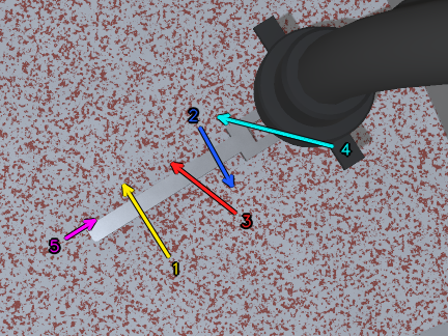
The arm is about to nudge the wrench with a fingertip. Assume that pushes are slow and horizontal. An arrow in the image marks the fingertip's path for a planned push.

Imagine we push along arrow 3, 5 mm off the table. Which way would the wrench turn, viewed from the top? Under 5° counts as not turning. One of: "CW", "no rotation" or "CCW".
no rotation
